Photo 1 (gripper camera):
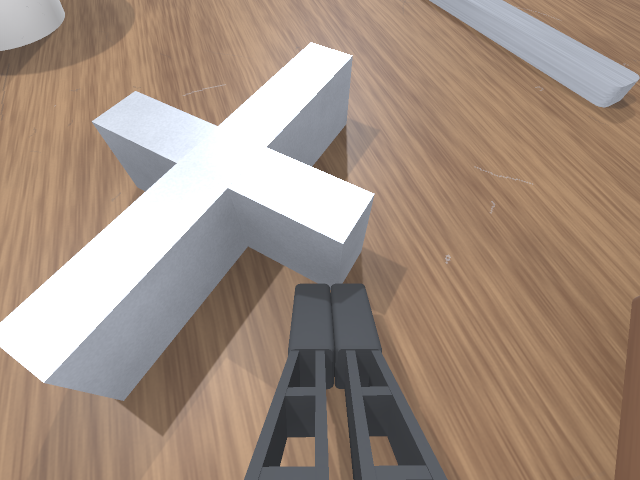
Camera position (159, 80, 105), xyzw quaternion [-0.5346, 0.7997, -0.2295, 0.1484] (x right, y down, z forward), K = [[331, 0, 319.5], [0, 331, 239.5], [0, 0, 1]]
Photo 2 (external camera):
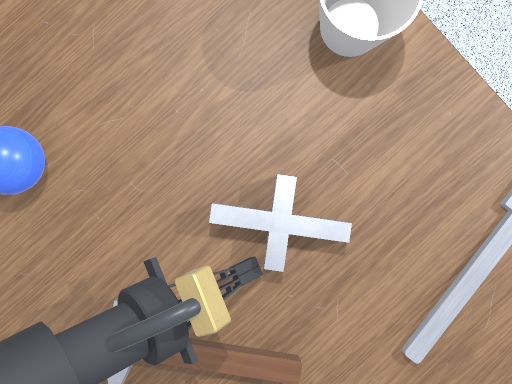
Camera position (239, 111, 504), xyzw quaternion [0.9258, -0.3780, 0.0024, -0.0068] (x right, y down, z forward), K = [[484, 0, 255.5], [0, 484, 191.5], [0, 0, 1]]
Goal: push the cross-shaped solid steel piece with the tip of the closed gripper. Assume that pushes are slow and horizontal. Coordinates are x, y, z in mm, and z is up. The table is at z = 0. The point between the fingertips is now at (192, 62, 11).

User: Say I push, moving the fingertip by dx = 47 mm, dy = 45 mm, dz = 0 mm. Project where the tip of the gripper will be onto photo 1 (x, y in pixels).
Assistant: (152, 226)

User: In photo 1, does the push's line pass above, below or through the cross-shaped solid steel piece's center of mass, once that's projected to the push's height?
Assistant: Below it

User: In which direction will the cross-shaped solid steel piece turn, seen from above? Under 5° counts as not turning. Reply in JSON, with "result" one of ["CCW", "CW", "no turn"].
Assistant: {"result": "CW"}
